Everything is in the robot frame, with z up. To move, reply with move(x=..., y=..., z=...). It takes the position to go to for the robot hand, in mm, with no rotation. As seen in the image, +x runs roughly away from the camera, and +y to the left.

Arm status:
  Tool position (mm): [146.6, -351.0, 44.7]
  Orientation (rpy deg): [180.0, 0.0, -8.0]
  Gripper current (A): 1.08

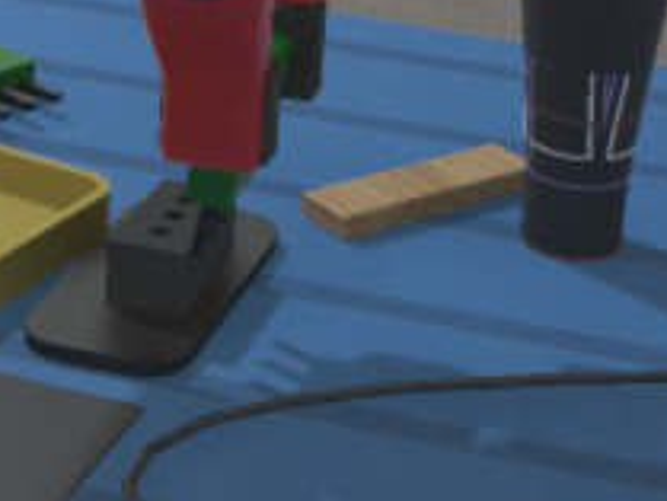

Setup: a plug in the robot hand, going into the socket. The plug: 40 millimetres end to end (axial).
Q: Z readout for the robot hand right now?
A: 44.7
